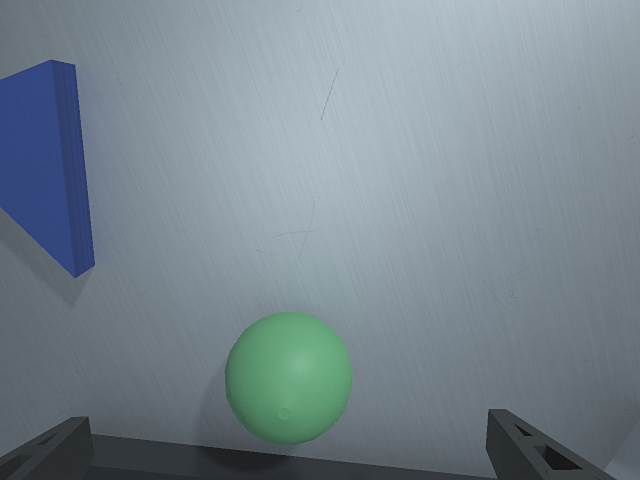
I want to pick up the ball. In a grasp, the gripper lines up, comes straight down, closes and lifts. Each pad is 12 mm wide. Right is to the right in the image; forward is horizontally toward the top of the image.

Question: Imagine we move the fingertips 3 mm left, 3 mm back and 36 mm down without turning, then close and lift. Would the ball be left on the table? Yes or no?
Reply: No

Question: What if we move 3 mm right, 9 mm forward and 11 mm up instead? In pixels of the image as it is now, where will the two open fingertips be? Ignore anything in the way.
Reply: (80, 432) and (519, 424)

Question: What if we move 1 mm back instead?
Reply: (92, 440) and (486, 433)

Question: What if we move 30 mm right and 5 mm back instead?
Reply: (204, 453) and (596, 446)

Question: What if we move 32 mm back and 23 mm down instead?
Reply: (135, 474) and (454, 468)

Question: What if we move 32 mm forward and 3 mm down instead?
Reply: (81, 321) and (494, 313)
